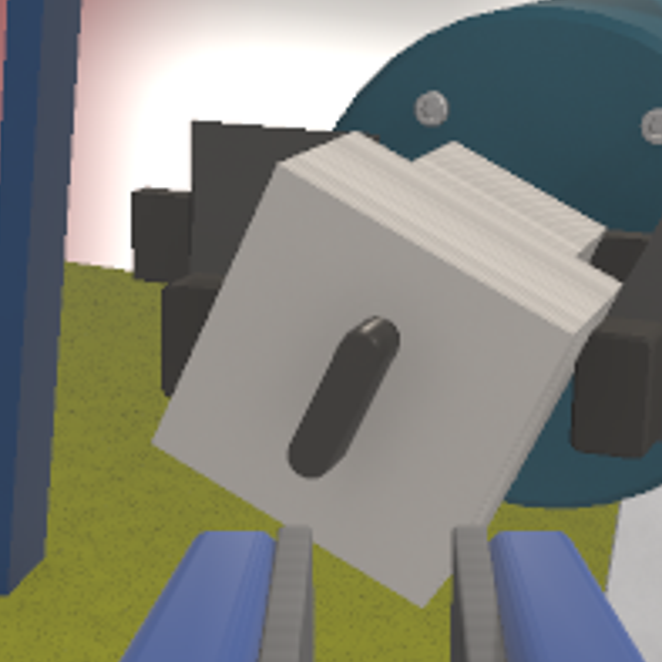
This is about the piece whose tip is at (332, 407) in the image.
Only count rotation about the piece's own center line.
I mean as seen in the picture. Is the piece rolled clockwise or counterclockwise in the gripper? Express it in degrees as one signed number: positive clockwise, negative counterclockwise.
25
